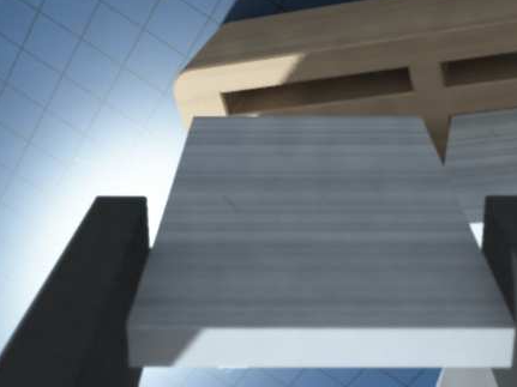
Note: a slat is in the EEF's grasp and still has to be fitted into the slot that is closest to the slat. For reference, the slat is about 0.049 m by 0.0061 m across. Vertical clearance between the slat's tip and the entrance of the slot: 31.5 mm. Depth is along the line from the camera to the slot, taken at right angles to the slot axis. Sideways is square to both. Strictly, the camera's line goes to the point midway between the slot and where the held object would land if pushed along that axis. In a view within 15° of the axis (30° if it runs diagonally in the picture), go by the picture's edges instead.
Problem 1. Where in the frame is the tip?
[306, 128]
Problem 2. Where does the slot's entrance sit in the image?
[314, 93]
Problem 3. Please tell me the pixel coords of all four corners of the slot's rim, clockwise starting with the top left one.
[221, 93], [408, 67], [413, 92], [228, 116]
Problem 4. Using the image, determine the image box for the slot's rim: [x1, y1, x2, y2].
[221, 67, 413, 116]
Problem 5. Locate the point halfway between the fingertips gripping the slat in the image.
[315, 263]
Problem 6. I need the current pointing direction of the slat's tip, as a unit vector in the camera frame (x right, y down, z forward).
[0.00, -0.32, 0.95]
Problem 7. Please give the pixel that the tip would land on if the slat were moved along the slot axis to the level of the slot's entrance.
[334, 70]
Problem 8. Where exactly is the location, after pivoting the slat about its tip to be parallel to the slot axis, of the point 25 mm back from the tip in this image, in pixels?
[278, 188]
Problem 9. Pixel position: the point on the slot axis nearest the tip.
[284, 153]
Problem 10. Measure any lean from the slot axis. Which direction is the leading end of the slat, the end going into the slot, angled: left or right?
left
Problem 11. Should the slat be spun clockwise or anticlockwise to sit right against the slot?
anticlockwise
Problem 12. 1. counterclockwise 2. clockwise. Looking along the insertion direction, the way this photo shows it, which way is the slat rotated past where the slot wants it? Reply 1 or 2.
2
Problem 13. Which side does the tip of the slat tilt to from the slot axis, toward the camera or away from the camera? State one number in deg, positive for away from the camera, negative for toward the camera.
13
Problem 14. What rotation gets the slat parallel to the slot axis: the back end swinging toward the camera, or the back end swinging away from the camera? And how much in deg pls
13 degrees away
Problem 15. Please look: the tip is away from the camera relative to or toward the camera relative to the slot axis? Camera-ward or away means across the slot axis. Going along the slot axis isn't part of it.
Toward
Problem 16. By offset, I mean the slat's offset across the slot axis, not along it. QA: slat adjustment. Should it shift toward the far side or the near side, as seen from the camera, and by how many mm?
Far side, 8.1 mm
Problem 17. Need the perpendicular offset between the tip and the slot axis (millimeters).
8.4
